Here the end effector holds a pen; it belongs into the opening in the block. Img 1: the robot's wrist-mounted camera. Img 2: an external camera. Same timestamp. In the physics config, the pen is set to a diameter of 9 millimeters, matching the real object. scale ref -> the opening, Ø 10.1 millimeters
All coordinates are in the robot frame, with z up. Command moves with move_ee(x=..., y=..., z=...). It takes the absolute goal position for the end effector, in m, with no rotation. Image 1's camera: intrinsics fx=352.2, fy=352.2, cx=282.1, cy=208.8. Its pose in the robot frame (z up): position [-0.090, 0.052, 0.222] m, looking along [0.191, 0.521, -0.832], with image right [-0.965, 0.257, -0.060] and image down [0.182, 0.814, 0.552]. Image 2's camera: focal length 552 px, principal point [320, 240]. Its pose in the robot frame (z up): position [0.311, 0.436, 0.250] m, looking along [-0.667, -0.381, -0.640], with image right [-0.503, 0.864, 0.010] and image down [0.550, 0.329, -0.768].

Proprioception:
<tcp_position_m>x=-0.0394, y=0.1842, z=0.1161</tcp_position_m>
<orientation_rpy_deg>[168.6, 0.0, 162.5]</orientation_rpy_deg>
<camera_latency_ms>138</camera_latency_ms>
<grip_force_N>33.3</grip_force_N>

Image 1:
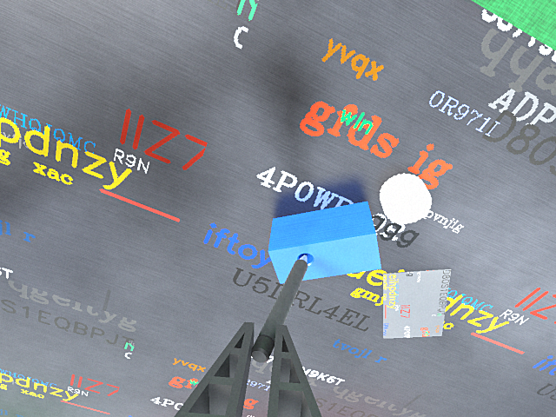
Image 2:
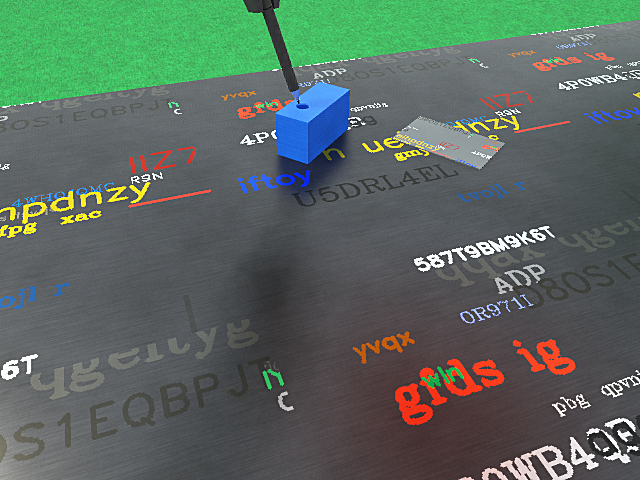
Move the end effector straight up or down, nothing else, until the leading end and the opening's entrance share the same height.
move_ee(x=-0.0394, y=0.1842, z=0.1158)
